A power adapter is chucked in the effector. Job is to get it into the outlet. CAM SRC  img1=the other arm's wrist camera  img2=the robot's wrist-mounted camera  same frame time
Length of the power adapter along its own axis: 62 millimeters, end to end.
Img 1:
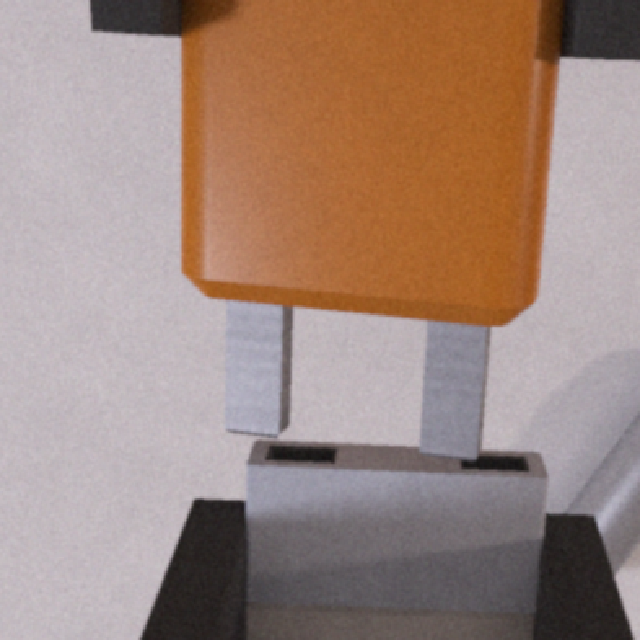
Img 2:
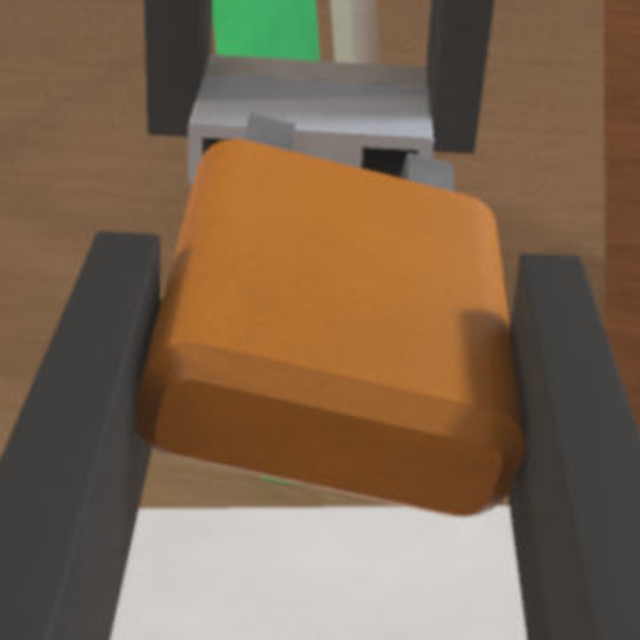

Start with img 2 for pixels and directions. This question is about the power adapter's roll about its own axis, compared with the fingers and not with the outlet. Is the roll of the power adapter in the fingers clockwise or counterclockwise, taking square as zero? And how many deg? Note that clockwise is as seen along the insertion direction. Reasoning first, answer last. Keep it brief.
Across its tip, its midline runs from [246, 123] to [447, 174]
Square in the fingers, that would run from [244, 143] to [451, 156]
So it's rolled about 12° clockwise
Final answer: clockwise, 12°
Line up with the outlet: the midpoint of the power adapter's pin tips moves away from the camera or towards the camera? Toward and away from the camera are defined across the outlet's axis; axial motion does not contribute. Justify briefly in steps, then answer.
Img 2: tip at [348, 149], outlet at [310, 161]
Img 1: tip at [352, 442], outlet at [398, 458]
Let g be the gap along the axis, d the offset away from img 2's camera, and s the offset to the right in img 2
s ≈ 5.1 mm
In img 2 it looks -2.1 mm out along the axis: 0.47 g + 0.88 d - 0.03 s = -2.1
In img 1 it looks 1.5 mm out along the axis: 0.95 g + 0.32 d = 1.5
Solving: g = 2.8 mm, d = -3.7 mm
Final answer: away
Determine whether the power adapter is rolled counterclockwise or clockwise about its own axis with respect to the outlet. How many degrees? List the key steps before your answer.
Across its tip, its midline runs from [246, 123] to [447, 174]
Matched to the outlet, that would run from [244, 143] to [451, 156]
So it's rolled about 12° clockwise
Final answer: clockwise, 12°
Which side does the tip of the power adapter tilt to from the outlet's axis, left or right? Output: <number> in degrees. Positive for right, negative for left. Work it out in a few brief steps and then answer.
Tip at [348, 149]
50 mm back along its center line: [334, 372]
If it were straight, that would be at [339, 372]
The difference has a component of 4.1 px left
At about 9.7 px/mm, that's 4.1 / 9.7 = 0.4 mm
Its back end leans asin(0.4 / 50) = 0° that way
Final answer: 0
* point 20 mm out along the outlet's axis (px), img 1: [406, 285]
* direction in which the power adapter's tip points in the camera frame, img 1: [-0.06, 0.95, 0.30]
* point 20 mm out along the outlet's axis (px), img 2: [303, 235]
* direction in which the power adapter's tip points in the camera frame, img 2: [-0.02, -0.46, 0.89]
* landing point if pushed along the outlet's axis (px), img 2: [348, 140]
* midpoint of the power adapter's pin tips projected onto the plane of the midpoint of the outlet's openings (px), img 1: [351, 466]
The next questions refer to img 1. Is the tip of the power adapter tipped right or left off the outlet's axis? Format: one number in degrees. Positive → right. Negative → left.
0
